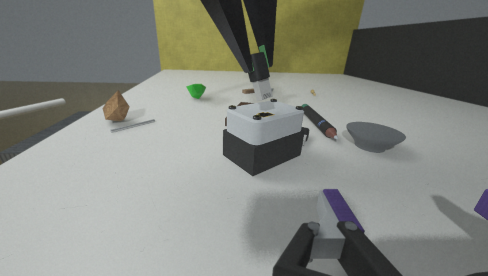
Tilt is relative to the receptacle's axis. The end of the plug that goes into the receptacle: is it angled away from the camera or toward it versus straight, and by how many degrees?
Toward the camera, 8°
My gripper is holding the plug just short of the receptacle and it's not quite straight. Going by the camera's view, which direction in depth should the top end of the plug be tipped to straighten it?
Toward the camera
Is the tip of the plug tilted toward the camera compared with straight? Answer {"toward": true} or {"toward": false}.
{"toward": true}
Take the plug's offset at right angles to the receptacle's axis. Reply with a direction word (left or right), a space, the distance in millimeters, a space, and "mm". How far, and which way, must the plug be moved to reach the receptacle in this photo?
right 2 mm
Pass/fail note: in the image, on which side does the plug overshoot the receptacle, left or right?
Left
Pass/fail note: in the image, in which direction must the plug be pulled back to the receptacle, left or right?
Right
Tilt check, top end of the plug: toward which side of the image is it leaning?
Left
